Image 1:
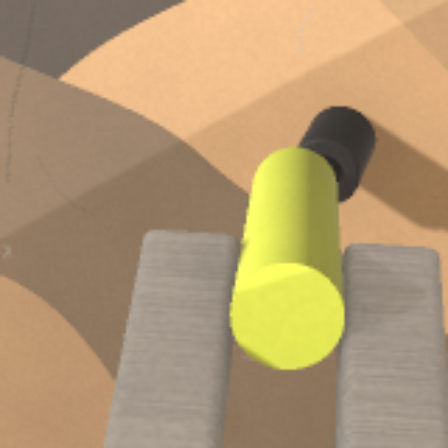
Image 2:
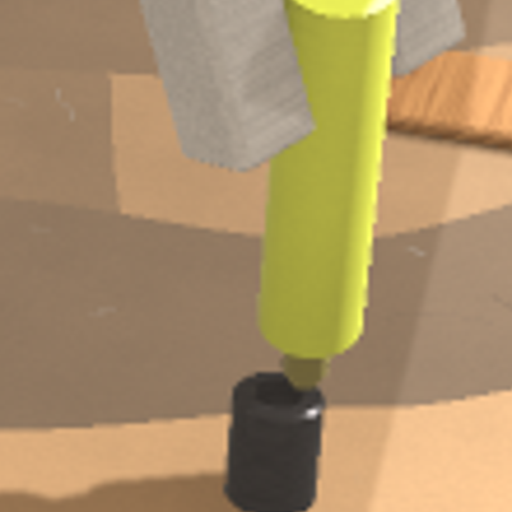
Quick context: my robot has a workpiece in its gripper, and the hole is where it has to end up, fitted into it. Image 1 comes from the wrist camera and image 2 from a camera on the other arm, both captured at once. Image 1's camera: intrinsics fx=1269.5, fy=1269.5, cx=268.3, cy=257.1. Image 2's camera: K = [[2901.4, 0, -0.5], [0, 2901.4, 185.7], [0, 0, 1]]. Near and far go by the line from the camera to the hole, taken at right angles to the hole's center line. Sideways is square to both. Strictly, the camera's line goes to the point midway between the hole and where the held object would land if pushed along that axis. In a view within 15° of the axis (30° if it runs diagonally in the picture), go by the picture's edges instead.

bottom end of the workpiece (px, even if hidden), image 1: (295, 171)
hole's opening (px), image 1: (323, 173)
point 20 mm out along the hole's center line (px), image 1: (285, 247)
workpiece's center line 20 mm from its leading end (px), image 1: (293, 217)
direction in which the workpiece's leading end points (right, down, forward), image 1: [0.04, -0.32, 0.95]
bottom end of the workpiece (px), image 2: (304, 378)
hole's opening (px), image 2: (278, 393)
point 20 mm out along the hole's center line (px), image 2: (294, 211)
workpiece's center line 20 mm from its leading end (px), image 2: (318, 230)
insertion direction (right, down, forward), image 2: [-0.03, 0.89, 0.46]
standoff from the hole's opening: 0.5 mm
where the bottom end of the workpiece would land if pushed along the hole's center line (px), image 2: (304, 382)
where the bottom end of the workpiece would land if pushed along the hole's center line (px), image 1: (296, 169)

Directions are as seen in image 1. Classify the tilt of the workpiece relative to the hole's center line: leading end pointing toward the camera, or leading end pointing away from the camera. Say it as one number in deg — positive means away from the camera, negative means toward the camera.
14

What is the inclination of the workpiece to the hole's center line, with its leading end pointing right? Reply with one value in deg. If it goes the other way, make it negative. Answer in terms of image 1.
-7

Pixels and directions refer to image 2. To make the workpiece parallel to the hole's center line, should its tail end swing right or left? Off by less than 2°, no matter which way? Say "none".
none

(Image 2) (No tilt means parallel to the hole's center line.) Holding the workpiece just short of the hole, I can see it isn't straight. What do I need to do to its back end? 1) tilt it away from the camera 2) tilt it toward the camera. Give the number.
1

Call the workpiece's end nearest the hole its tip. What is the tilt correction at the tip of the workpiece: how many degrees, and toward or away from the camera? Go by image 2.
16° toward the camera

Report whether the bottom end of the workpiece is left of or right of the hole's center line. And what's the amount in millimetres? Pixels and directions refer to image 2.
2.4 mm right
